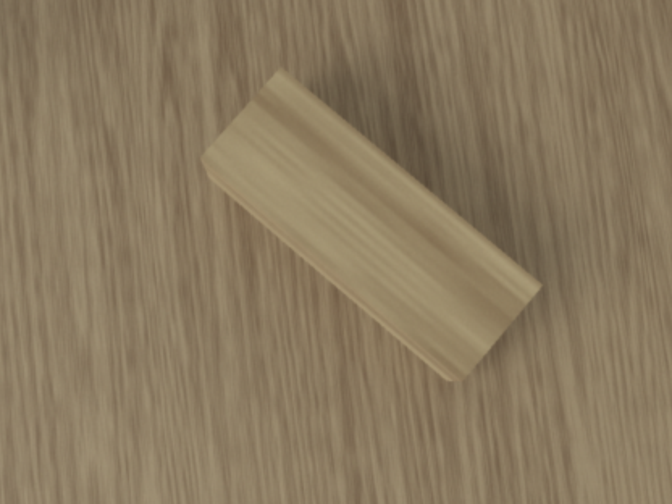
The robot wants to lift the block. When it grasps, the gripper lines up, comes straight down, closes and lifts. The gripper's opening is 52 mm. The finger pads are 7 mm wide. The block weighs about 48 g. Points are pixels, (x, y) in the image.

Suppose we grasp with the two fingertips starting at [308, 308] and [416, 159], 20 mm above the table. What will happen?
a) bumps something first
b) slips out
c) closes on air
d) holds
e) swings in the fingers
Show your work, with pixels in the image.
Way in: clear.
The fingers overlap it by 5 mm from their tips.
Width at the pads: 34 mm
Once gripped, the pads press on it head-on.
Weight: about 48 g
Center of mass: [366, 228], 0 mm horizontally from the middle of where it's gripped
The pads can hold that.
Answer: d
